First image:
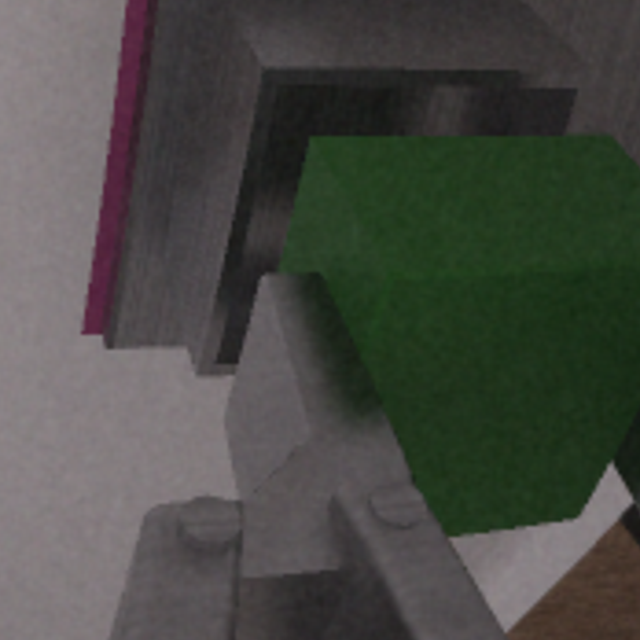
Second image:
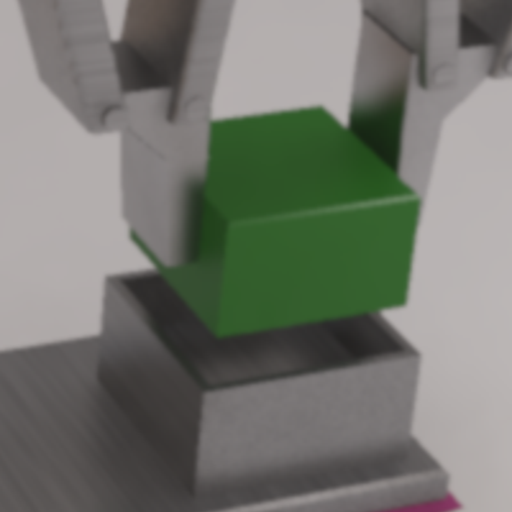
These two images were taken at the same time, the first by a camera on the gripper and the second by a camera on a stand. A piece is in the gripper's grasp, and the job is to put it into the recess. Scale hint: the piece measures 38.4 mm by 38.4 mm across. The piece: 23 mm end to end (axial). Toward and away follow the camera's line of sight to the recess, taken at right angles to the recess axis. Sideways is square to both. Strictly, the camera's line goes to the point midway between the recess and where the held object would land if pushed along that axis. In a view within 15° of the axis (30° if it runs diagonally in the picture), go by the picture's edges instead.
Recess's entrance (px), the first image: [398, 232]
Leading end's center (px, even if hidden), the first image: [424, 277]
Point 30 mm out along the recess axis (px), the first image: [497, 405]
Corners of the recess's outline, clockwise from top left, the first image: [278, 85], [578, 88], [486, 347], [215, 364]
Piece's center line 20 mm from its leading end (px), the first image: [492, 396]
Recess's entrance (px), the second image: [260, 314]
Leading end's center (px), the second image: [265, 273]
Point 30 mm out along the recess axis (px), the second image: [276, 171]
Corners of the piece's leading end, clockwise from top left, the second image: [132, 240], [309, 214], [402, 307], [217, 337]
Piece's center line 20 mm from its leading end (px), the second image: [276, 177]
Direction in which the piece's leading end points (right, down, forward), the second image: [-0.07, 0.86, 0.51]
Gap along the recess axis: 8.7 mm
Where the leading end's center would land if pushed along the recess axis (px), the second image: [261, 314]
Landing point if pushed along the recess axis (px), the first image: [397, 232]

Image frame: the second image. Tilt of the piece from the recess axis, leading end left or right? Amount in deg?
0°

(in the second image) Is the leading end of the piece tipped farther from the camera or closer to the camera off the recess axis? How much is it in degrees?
0°
